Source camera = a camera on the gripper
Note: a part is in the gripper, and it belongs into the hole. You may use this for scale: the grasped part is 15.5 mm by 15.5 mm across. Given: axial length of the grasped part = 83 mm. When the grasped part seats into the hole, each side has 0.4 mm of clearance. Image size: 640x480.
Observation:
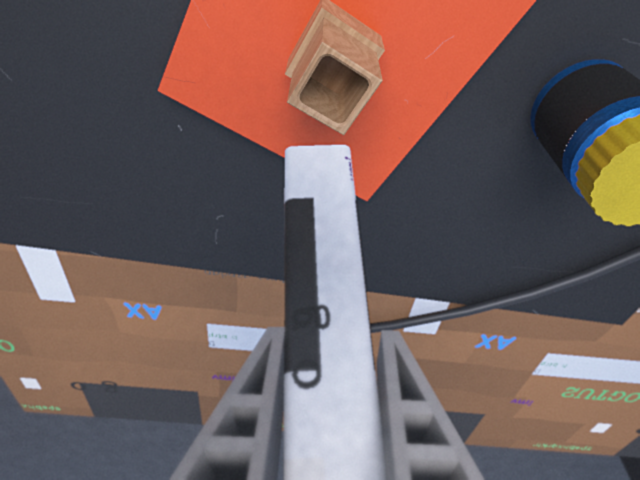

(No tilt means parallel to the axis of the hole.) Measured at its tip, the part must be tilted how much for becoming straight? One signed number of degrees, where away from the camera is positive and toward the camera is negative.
+15°
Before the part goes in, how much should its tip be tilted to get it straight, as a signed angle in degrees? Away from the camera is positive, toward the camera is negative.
+15°
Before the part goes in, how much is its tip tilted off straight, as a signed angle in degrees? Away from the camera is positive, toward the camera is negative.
-15°
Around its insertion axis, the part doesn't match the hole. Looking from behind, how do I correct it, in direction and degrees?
Clockwise by 31°
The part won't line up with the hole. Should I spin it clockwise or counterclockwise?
Spin it 31° clockwise.
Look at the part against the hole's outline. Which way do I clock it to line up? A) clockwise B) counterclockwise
A
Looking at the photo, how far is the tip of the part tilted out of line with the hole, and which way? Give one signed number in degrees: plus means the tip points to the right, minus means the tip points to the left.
-4°
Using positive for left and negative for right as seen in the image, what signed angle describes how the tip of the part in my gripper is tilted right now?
4°
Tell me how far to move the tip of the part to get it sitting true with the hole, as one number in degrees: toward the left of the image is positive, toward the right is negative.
-4°
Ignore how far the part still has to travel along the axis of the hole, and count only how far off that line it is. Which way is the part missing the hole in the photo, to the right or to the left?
It's missing it to the left.
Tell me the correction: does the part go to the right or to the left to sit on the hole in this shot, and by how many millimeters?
To the right, 3.8 millimeters
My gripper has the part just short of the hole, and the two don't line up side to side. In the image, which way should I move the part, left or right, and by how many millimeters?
Right, 3.8 mm
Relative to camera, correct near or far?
Near
